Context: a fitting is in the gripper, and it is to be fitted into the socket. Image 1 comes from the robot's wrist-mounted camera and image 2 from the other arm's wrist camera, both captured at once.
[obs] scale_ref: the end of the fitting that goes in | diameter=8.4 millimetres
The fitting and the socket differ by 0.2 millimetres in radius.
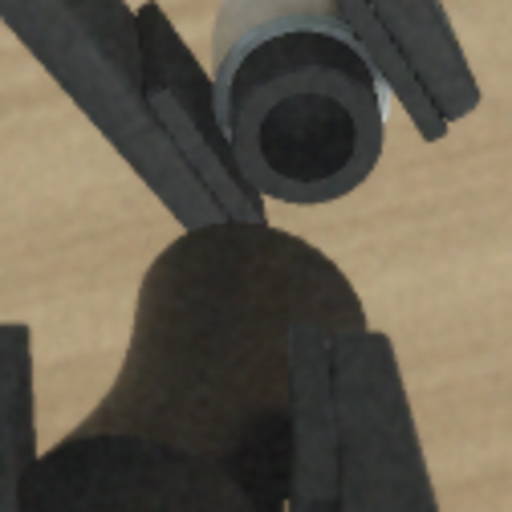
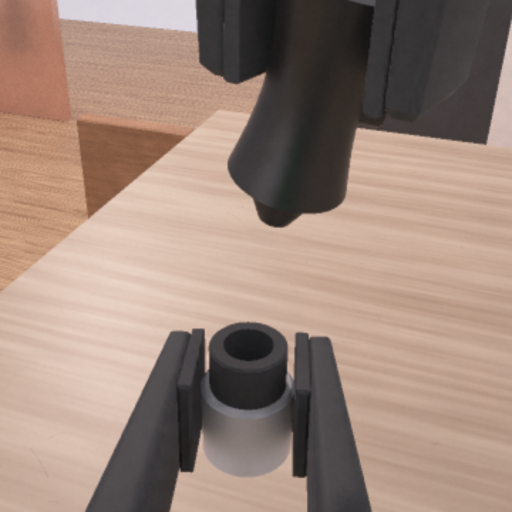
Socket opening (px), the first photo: (307, 137)
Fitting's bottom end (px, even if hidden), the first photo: (274, 282)
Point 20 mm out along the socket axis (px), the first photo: (321, 242)
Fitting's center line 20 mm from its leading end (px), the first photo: (207, 419)
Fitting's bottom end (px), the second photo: (274, 216)
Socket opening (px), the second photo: (248, 344)
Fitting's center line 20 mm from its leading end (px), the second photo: (311, 99)
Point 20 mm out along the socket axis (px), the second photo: (250, 244)
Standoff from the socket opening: 26 mm
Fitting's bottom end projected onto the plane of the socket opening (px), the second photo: (269, 352)
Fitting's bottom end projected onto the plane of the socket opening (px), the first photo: (262, 141)
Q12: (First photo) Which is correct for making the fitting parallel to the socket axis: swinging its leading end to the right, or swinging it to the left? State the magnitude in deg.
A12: Left, 15.1°
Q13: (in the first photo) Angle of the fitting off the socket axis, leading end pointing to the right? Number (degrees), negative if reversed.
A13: +15.1
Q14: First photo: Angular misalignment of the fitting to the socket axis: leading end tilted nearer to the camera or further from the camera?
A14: Further
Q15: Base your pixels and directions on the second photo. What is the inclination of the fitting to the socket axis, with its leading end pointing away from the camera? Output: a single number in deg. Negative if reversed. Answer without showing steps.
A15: +8.9
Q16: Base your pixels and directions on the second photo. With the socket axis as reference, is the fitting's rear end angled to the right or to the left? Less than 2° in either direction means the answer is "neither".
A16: Right
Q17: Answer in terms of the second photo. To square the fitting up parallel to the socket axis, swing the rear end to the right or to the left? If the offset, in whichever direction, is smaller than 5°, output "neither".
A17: Left
